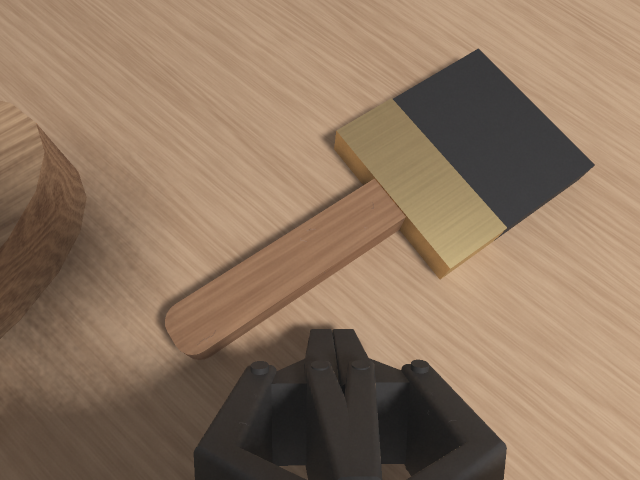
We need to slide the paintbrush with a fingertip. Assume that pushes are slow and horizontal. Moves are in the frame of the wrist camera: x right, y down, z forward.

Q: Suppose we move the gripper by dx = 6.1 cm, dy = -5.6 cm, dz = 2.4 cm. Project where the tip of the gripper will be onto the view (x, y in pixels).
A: (497, 194)

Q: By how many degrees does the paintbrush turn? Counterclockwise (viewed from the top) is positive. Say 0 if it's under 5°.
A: 28

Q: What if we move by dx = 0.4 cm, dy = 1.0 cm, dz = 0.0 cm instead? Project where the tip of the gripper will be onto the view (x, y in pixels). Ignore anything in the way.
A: (344, 394)

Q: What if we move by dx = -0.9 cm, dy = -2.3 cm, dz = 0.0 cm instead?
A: (303, 290)
